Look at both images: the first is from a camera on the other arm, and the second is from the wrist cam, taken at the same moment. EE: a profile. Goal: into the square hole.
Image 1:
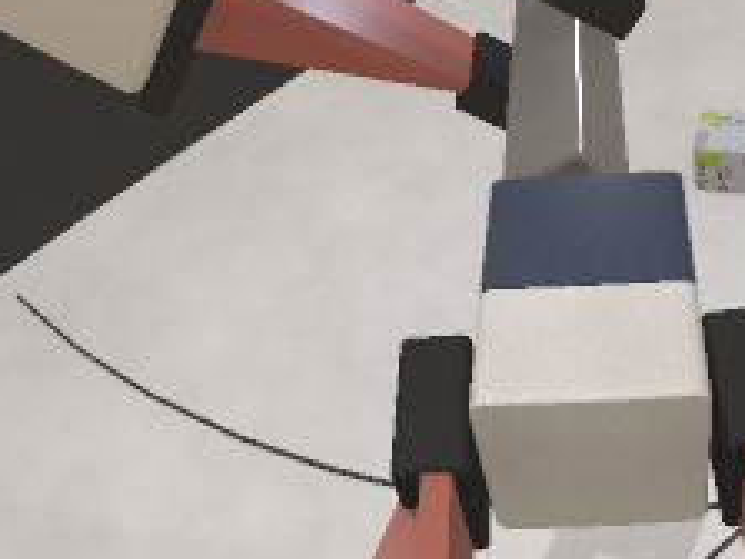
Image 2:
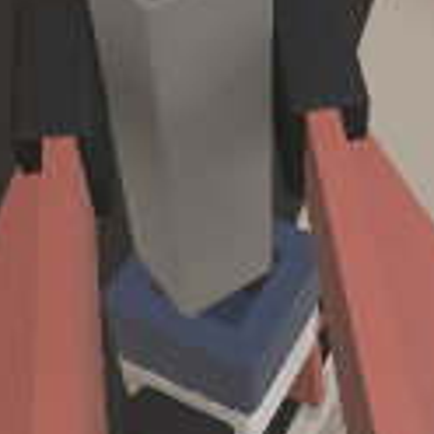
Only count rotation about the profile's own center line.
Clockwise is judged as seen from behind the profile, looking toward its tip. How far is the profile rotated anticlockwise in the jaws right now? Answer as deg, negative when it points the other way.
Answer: 27

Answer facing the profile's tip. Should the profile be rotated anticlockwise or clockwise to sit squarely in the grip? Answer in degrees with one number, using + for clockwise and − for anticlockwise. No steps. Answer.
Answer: -27

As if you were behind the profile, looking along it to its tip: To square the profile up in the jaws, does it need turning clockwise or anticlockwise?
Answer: clockwise

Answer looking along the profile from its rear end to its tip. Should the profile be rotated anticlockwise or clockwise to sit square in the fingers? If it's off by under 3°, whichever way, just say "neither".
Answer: clockwise

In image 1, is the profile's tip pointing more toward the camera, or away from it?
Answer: toward
